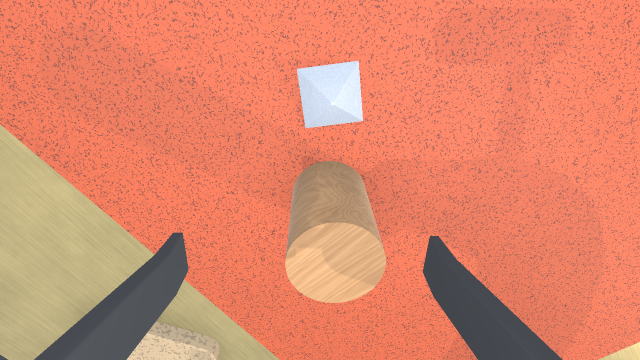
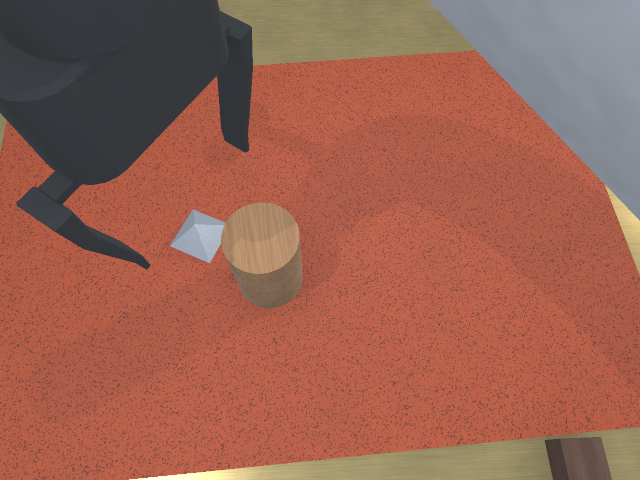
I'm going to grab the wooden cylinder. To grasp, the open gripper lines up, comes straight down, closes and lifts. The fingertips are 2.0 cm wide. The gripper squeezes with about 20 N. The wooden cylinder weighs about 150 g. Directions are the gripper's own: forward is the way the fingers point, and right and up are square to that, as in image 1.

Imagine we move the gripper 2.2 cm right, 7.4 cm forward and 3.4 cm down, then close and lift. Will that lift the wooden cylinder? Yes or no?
Yes
